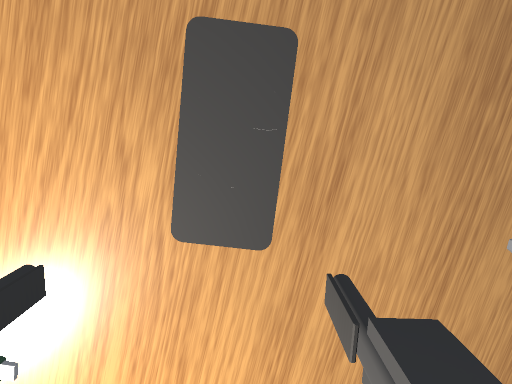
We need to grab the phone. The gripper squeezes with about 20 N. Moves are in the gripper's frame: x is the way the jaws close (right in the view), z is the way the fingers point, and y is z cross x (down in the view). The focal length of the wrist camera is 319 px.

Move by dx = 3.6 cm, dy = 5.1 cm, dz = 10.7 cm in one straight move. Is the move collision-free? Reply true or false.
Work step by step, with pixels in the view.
Path of the gripper's tip: (186, 284) to (268, 283)
Height above the table: 13.6 cm to 3.0 cm
Nothing is in the way.
Answer: true

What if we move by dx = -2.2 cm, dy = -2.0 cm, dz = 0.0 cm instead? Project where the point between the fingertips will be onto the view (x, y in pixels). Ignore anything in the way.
(121, 225)

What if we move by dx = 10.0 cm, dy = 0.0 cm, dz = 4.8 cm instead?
(406, 245)

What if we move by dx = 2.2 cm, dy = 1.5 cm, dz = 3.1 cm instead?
(249, 284)

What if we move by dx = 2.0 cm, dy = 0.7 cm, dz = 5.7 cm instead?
(245, 248)

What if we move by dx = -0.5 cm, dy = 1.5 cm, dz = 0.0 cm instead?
(172, 321)

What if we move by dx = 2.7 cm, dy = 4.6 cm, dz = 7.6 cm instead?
(256, 298)

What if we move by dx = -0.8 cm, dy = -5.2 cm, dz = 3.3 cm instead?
(182, 131)
